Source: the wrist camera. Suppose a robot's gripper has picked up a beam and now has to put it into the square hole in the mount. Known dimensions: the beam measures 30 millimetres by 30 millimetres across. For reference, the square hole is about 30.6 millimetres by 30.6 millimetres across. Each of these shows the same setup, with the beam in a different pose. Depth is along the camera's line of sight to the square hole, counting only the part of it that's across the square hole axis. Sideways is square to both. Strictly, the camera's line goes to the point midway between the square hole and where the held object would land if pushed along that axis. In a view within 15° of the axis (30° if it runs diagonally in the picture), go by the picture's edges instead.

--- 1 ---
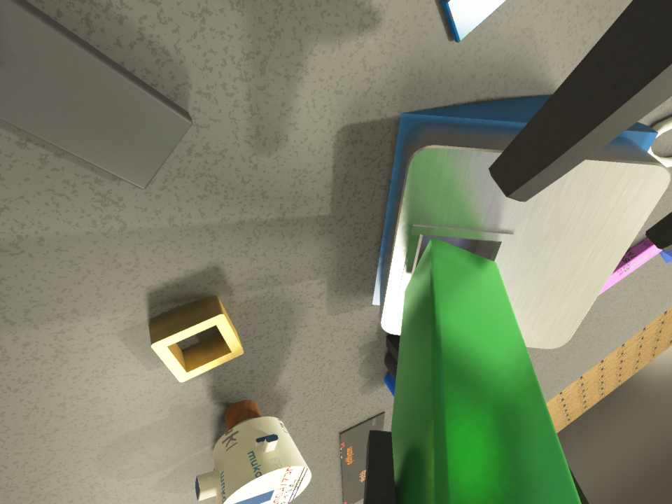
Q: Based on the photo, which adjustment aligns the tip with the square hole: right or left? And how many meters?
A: right, 0.0019 m
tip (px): x=449, y=279

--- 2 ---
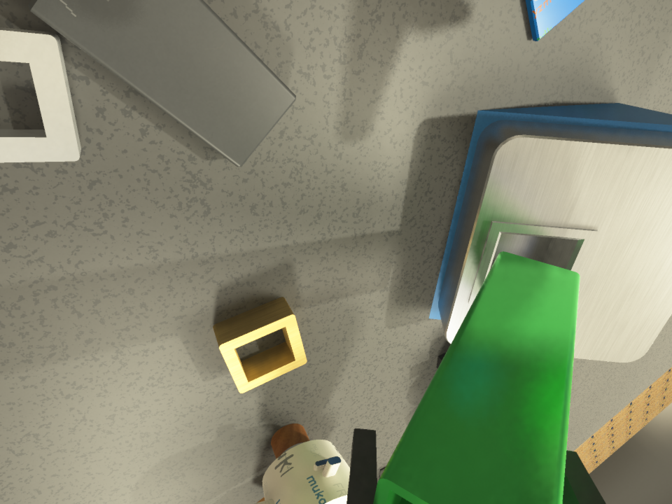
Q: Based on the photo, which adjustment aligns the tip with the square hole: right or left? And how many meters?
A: right, 0.0051 m
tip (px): x=527, y=293

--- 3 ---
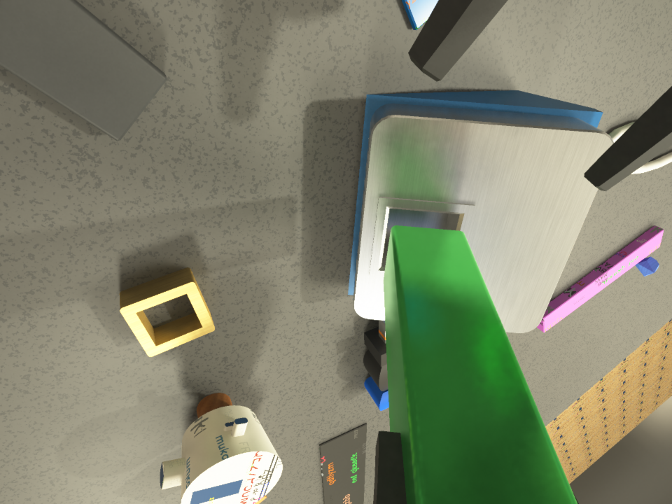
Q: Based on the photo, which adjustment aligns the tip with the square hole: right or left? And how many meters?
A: 0.0000 m
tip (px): x=422, y=259

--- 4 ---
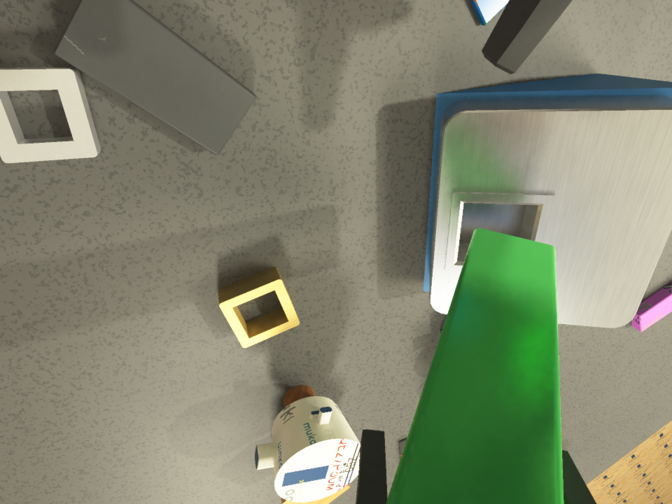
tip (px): x=503, y=267

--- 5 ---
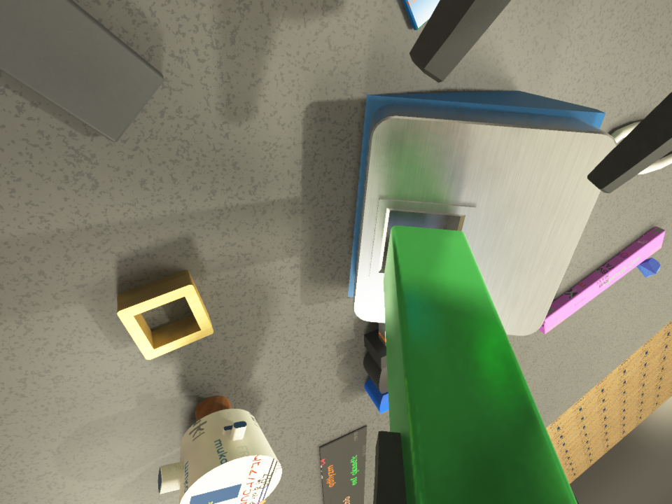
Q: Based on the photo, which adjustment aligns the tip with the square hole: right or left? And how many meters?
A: right, 0.0001 m
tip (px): x=422, y=259
